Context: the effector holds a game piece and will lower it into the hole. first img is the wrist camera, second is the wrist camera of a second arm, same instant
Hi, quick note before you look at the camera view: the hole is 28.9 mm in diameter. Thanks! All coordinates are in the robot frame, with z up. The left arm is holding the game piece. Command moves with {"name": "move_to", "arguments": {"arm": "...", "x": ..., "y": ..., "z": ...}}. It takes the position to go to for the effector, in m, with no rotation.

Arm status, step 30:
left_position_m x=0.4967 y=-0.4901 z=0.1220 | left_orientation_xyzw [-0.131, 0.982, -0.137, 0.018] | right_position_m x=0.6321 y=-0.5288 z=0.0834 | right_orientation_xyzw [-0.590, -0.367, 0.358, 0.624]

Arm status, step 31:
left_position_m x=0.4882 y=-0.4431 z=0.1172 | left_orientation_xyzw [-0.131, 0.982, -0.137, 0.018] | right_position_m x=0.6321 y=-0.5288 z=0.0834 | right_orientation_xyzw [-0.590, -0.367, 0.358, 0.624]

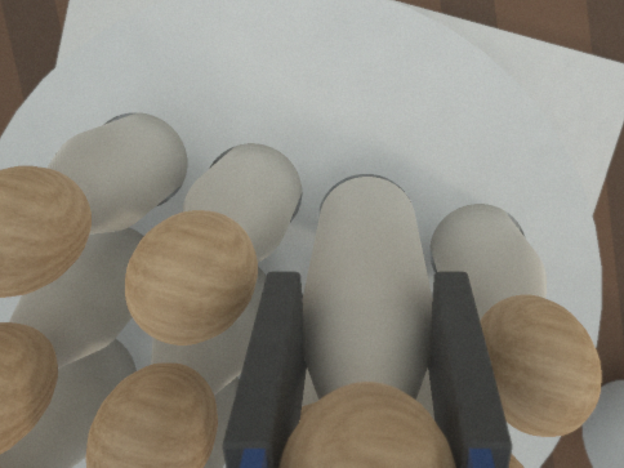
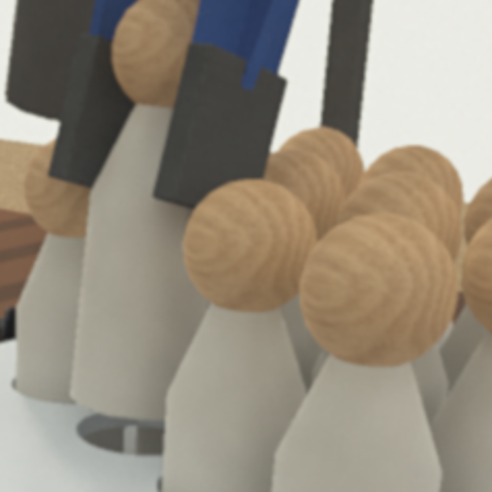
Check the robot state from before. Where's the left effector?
x=0.4882 y=-0.4431 z=0.1172

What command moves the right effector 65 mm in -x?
{"name": "move_to", "arguments": {"arm": "right", "x": 0.5671, "y": -0.5288, "z": 0.0834}}

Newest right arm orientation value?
[-0.590, -0.367, 0.358, 0.624]
